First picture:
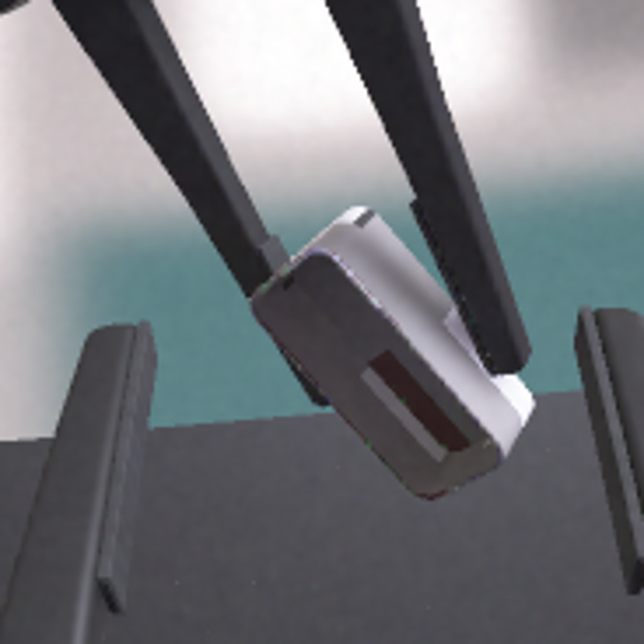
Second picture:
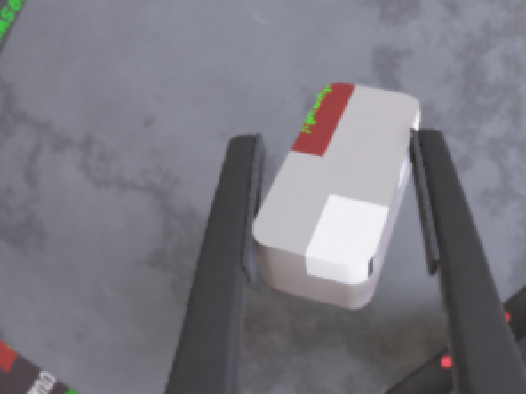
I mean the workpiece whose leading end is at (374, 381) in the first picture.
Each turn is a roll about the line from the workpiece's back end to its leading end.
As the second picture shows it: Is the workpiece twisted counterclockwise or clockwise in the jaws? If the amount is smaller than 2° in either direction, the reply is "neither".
clockwise

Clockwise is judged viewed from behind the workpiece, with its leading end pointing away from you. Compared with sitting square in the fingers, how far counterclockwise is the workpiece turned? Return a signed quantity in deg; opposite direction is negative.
-19

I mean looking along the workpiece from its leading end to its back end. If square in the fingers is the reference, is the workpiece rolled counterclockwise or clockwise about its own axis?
counterclockwise

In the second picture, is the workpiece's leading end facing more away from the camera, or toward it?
away

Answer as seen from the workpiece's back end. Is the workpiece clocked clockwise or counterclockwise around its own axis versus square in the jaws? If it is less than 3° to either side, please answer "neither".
clockwise
